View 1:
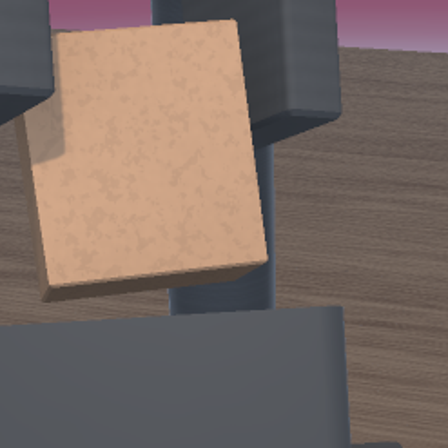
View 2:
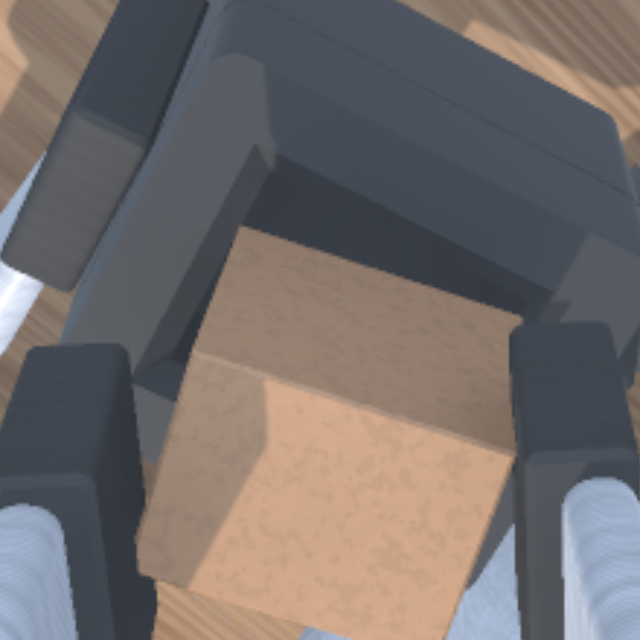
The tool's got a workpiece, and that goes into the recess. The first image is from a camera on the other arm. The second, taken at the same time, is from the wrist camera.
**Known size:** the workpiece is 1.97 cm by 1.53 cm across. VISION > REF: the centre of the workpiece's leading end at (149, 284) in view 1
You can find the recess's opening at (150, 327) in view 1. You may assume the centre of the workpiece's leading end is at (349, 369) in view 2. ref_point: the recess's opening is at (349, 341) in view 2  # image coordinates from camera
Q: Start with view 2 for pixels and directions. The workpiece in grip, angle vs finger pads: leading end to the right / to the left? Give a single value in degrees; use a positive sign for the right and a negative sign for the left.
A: 4
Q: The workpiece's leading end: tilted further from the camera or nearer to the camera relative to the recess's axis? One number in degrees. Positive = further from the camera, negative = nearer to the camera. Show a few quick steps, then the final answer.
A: If it were straight, the workpiece would be seen about 25° from end-on
It's seen about 24° from end-on
Its back end leans 25 - 24 = 1° nearer to the camera, so its leading end points further from the camera
Final answer: 1
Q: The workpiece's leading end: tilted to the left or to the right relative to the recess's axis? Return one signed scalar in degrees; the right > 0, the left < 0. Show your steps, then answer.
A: Leading end at (349, 369)
20 mm back along its center line: (320, 502)
If it were straight, that would be at (342, 511)
The difference has a component of 22.7 px to the left
At about 16.75 px/mm, that's 22.7 / 16.75 = 1.4 mm
Its back end leans asin(1.4 / 20) = 4° that way, so its leading end points to the right
Final answer: 4
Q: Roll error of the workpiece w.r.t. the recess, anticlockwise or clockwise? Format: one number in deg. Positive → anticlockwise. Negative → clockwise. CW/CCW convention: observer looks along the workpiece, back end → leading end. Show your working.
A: Across its leading end, its midline runs from (210, 325) to (486, 413)
Matched to the recess, that would run from (219, 302) to (476, 435)
So it's rolled about 11° anticlockwise
Final answer: 11
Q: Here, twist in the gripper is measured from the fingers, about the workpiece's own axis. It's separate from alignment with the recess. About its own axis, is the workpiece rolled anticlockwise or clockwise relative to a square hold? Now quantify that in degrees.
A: clockwise, 20°
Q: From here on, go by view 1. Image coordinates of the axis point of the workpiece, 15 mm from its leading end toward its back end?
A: (127, 122)
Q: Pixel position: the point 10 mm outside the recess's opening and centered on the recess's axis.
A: (143, 220)
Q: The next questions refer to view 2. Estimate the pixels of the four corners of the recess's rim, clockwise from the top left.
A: (268, 180), (532, 312), (423, 491), (166, 370)
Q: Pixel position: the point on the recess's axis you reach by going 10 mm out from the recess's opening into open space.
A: (345, 404)
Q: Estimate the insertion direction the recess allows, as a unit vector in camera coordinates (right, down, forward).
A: [-0.04, -0.46, 0.89]
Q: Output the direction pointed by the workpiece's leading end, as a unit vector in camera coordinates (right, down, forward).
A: [0.03, -0.44, 0.90]
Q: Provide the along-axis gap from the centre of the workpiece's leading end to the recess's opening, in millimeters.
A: 4.0 mm
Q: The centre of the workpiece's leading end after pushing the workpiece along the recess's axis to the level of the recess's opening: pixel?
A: (350, 345)
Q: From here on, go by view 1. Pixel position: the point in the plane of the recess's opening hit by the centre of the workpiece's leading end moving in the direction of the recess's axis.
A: (152, 327)
